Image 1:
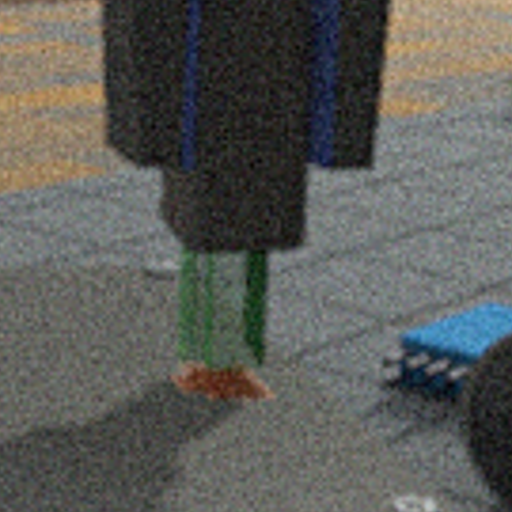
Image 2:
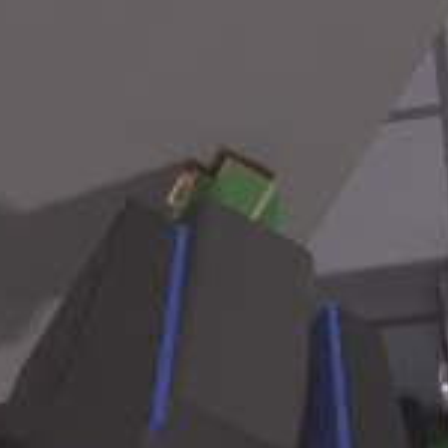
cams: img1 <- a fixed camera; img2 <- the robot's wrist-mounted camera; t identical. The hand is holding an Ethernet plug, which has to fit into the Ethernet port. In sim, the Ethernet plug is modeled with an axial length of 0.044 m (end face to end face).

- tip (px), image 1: [226, 357]
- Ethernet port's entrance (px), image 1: [227, 382]
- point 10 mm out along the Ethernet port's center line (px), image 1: [232, 301]
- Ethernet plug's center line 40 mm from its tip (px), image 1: [238, 25]
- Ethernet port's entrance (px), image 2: [226, 201]
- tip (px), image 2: [228, 208]
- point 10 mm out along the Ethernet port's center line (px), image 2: [221, 249]
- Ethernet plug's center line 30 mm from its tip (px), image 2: [200, 378]
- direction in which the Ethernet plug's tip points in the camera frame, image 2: [0.05, -0.45, 0.89]
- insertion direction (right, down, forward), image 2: [0.03, -0.46, 0.89]
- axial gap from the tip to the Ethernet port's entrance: 2.8 mm
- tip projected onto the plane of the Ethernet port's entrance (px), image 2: [230, 195]
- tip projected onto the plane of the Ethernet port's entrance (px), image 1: [224, 380]
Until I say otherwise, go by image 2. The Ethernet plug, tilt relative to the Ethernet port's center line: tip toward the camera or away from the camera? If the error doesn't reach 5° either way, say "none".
none
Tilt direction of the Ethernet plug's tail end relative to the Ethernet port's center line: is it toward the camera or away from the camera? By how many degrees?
0°
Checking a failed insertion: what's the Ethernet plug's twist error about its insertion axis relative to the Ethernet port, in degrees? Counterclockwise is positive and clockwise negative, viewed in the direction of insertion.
-4°
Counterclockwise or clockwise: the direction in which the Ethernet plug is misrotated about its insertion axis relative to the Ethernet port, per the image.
clockwise
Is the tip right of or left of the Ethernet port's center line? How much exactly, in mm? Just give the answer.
right, 0.3 mm
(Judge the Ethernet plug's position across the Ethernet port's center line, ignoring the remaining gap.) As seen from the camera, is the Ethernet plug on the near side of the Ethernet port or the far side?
near
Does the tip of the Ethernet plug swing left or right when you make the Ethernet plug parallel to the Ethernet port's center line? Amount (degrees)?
left, 1°
